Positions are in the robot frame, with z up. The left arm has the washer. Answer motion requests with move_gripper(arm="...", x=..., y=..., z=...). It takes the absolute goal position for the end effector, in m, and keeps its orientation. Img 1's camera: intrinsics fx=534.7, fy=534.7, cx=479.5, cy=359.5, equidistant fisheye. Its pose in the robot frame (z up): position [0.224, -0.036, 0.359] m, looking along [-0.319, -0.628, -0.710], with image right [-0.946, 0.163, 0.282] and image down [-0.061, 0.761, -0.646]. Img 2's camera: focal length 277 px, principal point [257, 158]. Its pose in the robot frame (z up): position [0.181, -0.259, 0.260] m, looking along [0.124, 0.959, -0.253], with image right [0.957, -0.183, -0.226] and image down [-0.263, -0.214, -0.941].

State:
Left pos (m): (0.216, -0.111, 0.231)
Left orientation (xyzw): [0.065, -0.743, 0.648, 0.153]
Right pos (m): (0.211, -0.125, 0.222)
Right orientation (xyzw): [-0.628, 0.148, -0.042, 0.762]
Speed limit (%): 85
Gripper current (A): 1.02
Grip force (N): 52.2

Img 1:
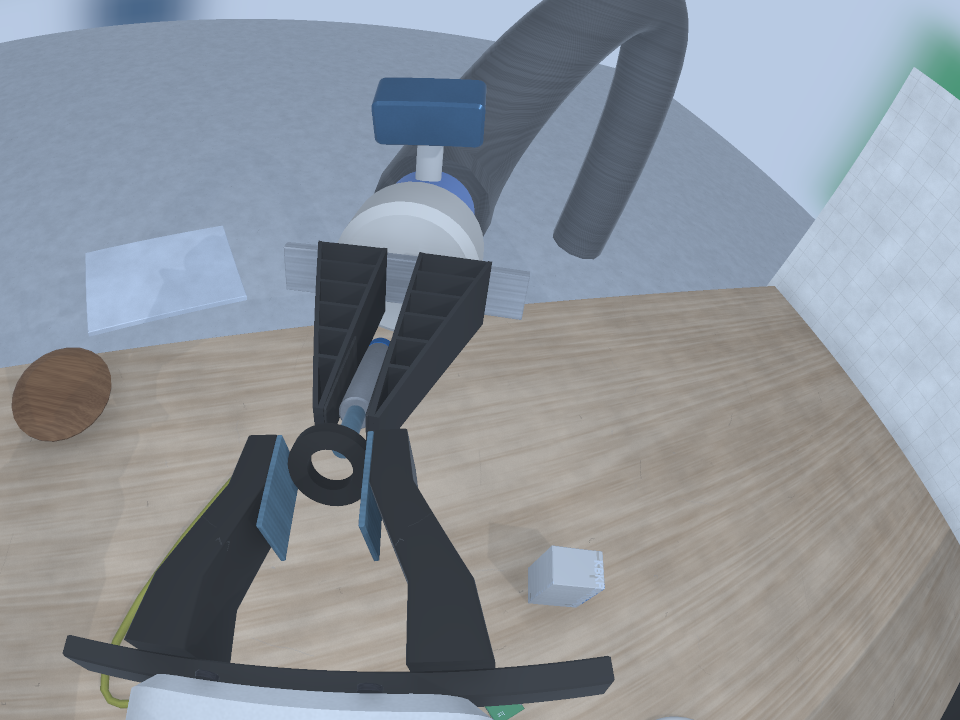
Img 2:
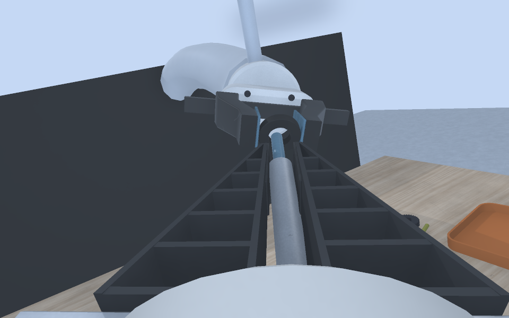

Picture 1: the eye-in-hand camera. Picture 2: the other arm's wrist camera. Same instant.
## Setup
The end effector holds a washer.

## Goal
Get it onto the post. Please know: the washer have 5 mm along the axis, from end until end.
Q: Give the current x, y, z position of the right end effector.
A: (0.211, -0.125, 0.222)

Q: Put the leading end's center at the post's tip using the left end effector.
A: move_gripper(arm="left", x=0.214, y=-0.114, z=0.232)

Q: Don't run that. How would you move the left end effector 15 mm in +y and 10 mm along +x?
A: move_gripper(arm="left", x=0.226, y=-0.096, z=0.231)
